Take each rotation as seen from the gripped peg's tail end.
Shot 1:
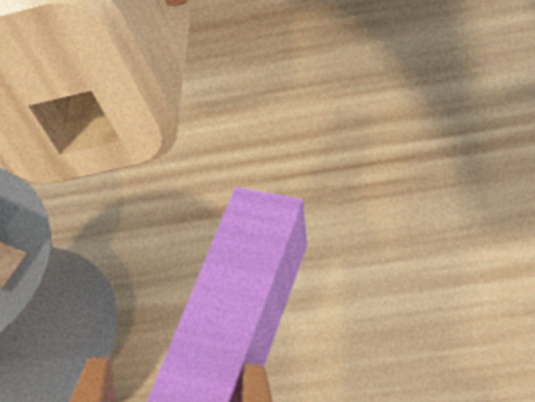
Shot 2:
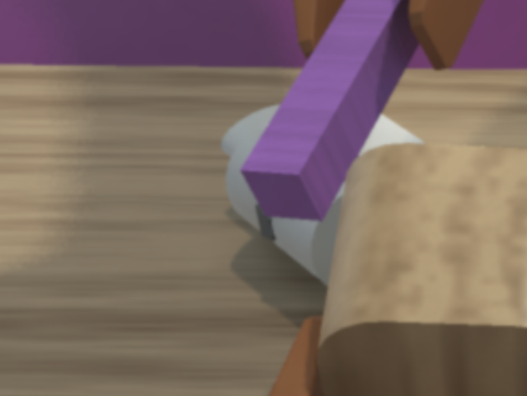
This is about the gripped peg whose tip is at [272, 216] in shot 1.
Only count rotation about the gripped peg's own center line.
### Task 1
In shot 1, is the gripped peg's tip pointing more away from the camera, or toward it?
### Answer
Away
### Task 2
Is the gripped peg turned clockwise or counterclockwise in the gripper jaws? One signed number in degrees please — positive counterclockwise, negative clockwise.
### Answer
7.5
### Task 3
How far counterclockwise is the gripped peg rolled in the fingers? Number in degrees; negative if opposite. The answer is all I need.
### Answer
7.5
